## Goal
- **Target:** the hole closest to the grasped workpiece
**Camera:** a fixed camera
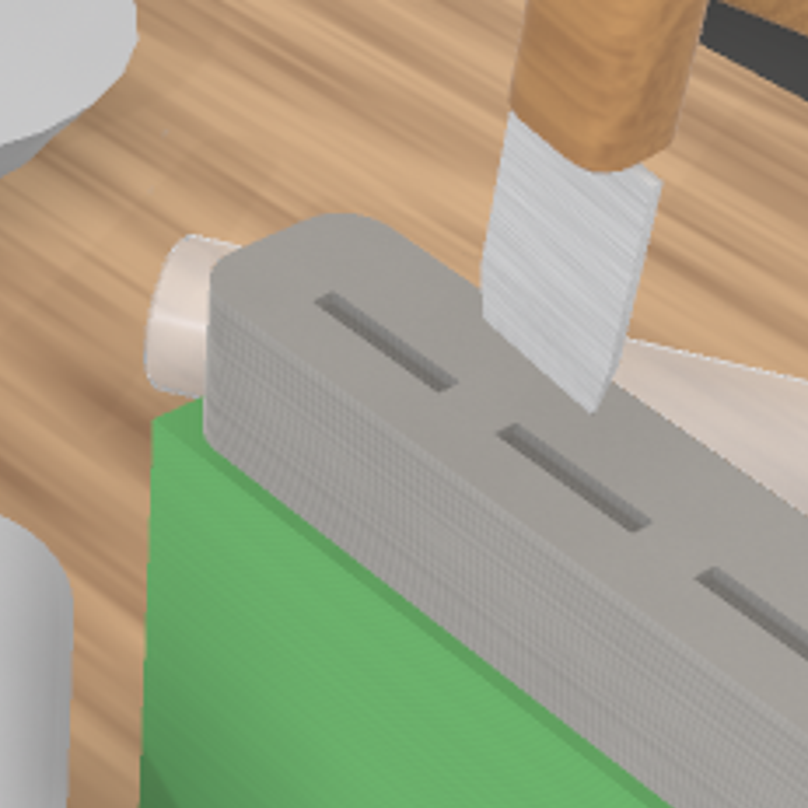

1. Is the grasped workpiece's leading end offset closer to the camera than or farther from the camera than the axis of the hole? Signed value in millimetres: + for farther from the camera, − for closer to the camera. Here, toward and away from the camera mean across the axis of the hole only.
3
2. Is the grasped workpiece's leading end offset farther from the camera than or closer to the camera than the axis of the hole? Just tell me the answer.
Farther
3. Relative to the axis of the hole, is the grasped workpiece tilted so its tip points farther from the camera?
Yes
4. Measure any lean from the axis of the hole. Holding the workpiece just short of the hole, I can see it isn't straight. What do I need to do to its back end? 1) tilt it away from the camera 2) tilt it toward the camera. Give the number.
1
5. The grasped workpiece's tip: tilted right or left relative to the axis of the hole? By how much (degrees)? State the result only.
Left, 3°
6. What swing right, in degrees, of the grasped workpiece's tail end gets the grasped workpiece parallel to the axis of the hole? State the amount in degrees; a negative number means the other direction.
-3
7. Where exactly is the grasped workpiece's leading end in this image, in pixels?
[538, 364]
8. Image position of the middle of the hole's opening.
[573, 477]
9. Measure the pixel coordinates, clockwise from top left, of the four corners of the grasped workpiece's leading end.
[482, 317], [487, 314], [596, 411], [591, 414]
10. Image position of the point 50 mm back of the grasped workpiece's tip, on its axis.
[613, 14]
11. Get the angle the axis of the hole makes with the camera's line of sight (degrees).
53°
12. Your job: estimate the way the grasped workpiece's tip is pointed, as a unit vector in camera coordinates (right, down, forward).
[-0.07, 0.59, 0.80]
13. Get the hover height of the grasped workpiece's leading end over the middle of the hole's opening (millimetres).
13 mm
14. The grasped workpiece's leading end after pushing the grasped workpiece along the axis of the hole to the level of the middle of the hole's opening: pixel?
[526, 456]
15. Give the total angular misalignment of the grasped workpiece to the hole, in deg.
10°
